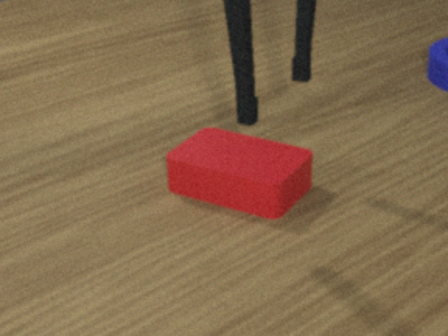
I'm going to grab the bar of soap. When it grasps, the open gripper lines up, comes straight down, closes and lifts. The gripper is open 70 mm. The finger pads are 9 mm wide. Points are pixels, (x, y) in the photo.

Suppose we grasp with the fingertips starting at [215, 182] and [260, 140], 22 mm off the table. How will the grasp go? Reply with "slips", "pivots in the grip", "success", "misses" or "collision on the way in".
success
